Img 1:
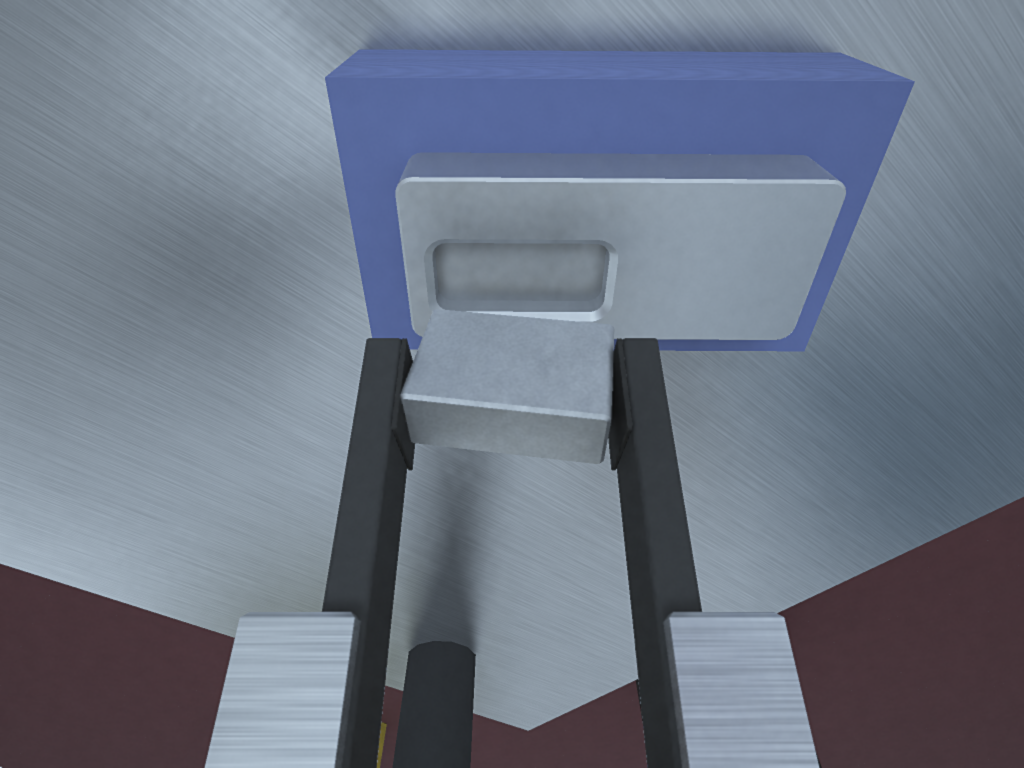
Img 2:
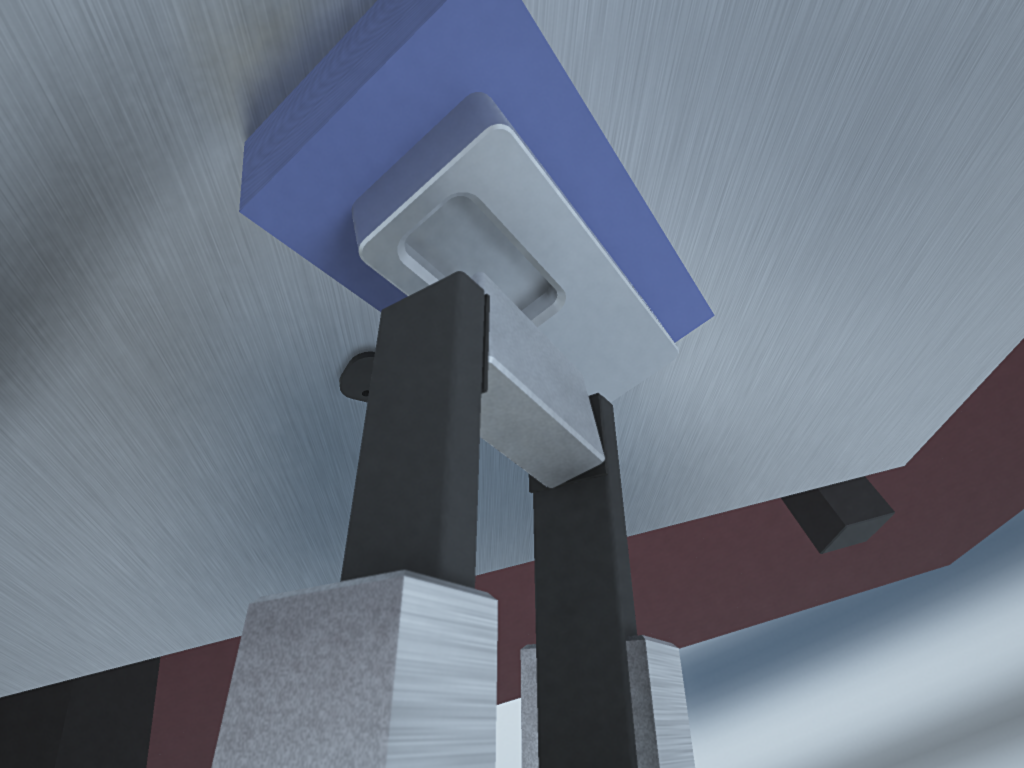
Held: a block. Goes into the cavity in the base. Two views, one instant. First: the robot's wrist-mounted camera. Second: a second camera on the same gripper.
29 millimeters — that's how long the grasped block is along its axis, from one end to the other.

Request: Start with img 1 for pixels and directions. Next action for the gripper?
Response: Tilt the block's rear end 9° right and 7° toward the camera, pivoting on its leading end. Then slide it straight in.
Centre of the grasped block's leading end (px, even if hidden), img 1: (522, 340)
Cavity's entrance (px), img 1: (520, 282)
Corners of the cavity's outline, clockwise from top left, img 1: (430, 246), (612, 247), (603, 315), (436, 315)
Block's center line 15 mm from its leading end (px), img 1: (513, 384)
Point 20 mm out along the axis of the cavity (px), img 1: (521, 322)
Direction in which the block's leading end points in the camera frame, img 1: [0.15, -0.71, 0.69]
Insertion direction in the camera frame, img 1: [0.00, -0.63, 0.78]
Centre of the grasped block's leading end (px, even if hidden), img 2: (510, 343)
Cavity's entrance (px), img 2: (489, 277)
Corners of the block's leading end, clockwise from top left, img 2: (431, 307), (480, 271), (580, 374), (535, 400)
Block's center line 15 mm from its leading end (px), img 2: (517, 386)
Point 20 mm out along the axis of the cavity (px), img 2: (509, 324)
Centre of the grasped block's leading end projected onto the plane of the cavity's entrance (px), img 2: (485, 281)
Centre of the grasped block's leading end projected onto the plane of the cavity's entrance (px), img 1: (520, 287)
